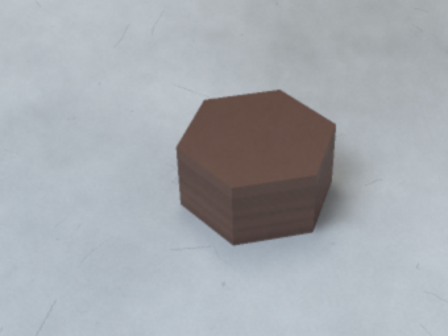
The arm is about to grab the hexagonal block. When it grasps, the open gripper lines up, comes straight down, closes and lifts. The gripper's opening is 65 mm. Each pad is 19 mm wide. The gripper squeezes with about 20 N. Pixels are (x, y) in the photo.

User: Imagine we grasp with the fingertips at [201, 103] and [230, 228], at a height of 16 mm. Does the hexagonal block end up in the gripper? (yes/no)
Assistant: yes
